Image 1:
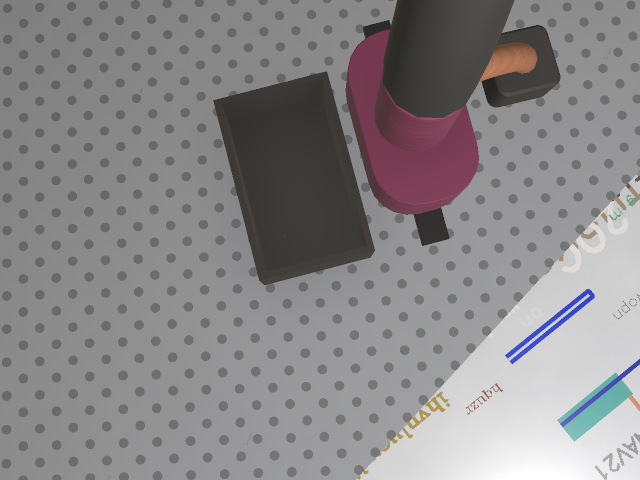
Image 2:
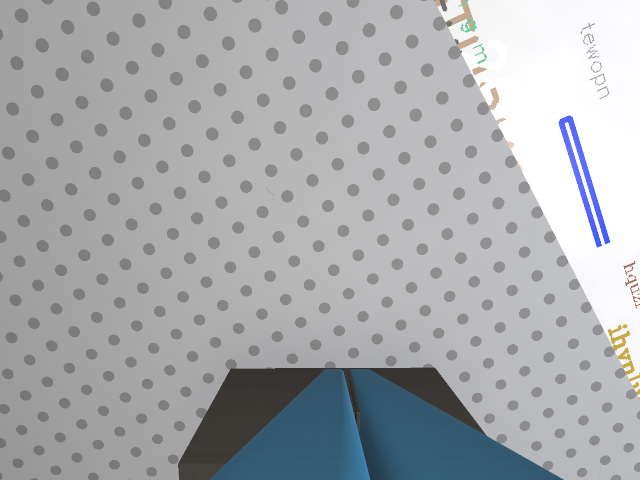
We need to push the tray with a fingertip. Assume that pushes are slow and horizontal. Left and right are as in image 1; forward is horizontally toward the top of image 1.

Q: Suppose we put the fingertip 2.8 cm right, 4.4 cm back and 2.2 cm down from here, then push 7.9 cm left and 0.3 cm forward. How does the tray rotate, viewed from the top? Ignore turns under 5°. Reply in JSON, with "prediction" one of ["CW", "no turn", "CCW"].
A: {"prediction": "CW"}
